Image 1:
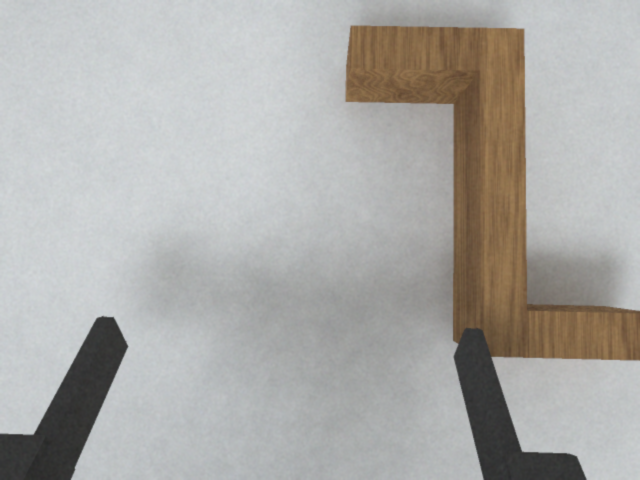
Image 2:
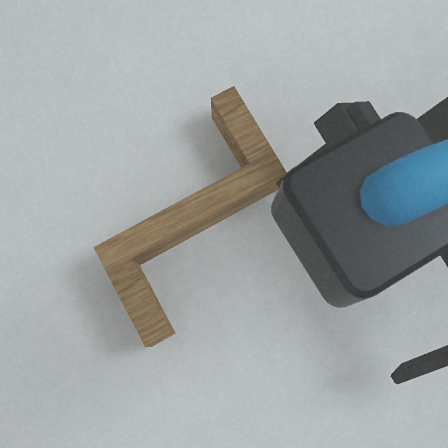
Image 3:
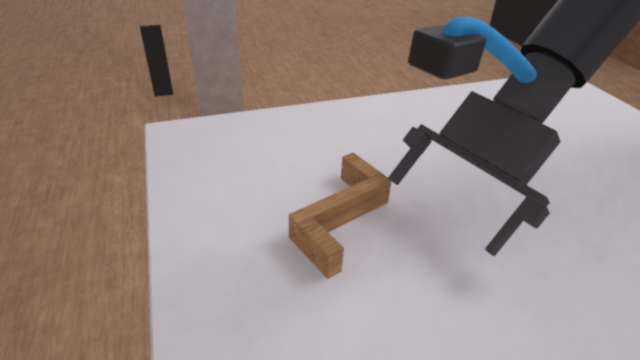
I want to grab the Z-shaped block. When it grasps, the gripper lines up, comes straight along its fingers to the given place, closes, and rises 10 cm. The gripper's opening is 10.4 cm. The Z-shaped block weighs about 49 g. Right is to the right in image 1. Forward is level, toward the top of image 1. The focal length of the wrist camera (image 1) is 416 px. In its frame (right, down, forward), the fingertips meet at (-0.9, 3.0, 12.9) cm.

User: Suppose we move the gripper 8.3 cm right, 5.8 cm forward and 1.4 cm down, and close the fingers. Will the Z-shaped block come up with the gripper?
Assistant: Yes

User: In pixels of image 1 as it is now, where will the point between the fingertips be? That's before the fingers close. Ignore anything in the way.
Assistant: (529, 163)

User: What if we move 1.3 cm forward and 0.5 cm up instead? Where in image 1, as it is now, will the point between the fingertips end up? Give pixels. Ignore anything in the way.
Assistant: (288, 292)

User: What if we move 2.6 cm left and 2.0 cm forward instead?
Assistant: (207, 271)

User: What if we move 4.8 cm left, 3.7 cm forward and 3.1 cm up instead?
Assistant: (85, 201)

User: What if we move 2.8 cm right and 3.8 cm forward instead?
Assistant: (380, 214)
